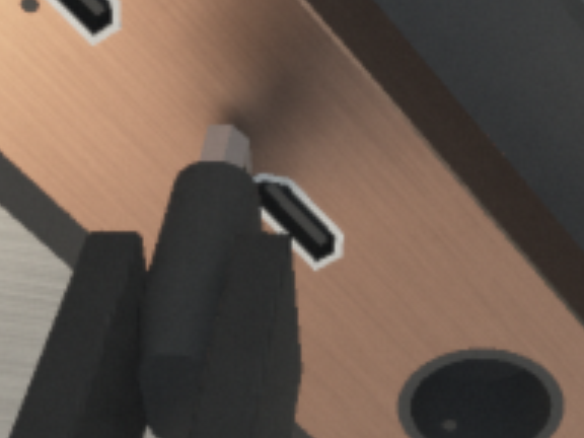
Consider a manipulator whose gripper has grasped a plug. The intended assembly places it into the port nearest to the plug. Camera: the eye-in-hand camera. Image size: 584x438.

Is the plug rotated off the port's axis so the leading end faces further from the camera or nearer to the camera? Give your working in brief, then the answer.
If it were straight, the plug would be seen about 39° from end-on
It's seen about 42° from end-on
Its tail end leans 42 - 39 = 3° further from the camera, so its leading end points nearer to the camera
=> nearer

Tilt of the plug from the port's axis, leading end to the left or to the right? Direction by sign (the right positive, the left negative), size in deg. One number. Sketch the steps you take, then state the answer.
Leading end at (234, 169)
30 mm back along its center line: (188, 360)
If it were straight, that would be at (194, 352)
The difference has a component of 5.1 px to the left
At about 9.97 px/mm, that's 5.1 / 9.97 = 0.5 mm
Its tail end leans asin(0.5 / 30) = 1° that way, so its leading end points to the right
=> +1

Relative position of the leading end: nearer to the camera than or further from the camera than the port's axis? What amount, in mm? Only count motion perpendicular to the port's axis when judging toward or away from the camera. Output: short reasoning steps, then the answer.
Leading end at (234, 169), port at (296, 218)
Gap along the axis ≈ 1.5 mm
Pushed straight in, it lands at (235, 161)
Its miss has a component of 46.2 px nearer to the camera
Scale that way ≈ 6.36 px/mm
Offset = 46.2 / 6.36 = 7.3 mm
=> 7.3 mm nearer

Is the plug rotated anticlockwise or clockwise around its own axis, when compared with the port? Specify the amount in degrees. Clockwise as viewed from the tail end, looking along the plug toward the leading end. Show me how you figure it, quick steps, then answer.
Across its leading end, its midline runs from (215, 169) to (252, 169)
Matched to the port, that would run from (219, 177) to (248, 161)
So it's rolled about 34° clockwise
=> 34° clockwise
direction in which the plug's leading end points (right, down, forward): [0.01, -0.59, 0.81]
